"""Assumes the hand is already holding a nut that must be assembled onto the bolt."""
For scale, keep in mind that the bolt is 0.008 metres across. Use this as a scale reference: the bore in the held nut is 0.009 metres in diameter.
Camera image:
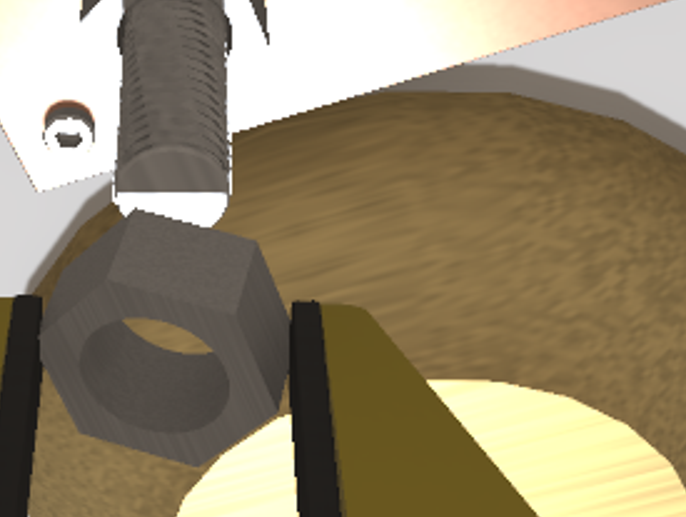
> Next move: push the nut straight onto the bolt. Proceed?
Not yet. Swing the nut's rear end 13 degrees right, pivoting on its leading end. Shift the nut 0.0006 m left. Then guide it straight on.
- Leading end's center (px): x=180, y=298
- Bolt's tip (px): x=172, y=195
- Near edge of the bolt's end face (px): x=172, y=148
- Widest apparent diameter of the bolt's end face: 116 px
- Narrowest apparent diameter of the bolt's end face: 91 px
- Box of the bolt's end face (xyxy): [114, 148, 230, 240]
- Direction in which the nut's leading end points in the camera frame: [0.23, -0.54, 0.81]
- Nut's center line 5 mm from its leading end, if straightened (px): x=179, y=356
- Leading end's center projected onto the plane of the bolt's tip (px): x=180, y=200
